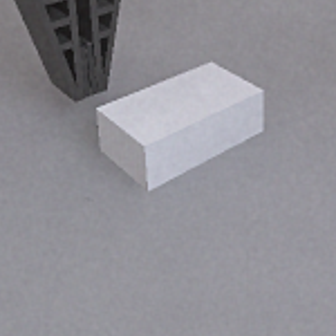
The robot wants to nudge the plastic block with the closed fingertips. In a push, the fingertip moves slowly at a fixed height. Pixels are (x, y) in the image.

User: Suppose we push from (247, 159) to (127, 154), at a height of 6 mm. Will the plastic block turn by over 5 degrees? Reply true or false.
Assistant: true
